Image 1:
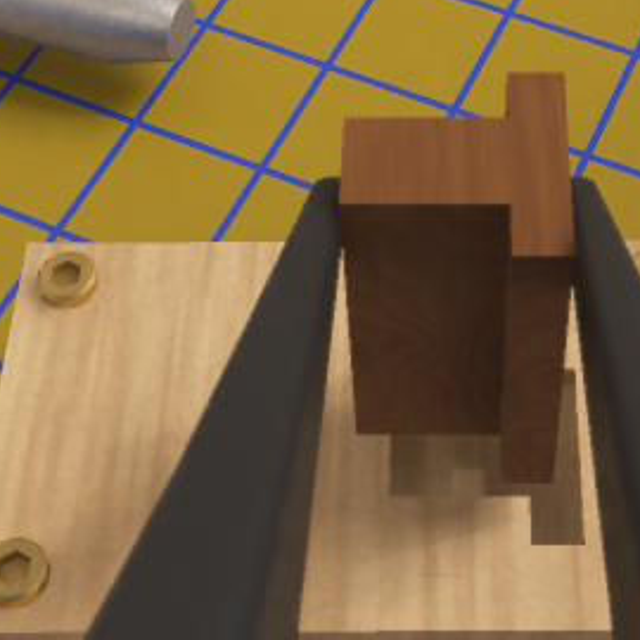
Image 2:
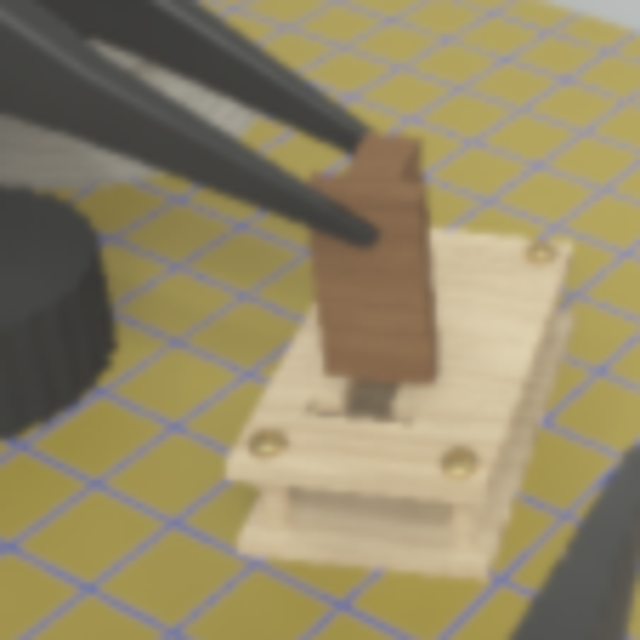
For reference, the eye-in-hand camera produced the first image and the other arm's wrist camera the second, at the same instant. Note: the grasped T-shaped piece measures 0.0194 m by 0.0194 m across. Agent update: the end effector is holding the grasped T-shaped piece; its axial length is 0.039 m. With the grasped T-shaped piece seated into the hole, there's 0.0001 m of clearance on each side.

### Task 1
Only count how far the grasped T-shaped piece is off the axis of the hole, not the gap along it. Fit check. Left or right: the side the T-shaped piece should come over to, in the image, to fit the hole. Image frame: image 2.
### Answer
Left
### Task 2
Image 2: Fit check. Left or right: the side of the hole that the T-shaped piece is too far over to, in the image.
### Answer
Right
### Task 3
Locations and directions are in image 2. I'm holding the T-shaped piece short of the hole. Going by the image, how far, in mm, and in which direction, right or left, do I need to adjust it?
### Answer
4.1 mm, left
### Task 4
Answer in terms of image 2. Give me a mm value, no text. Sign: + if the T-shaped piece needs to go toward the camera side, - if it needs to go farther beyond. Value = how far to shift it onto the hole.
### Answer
1.9
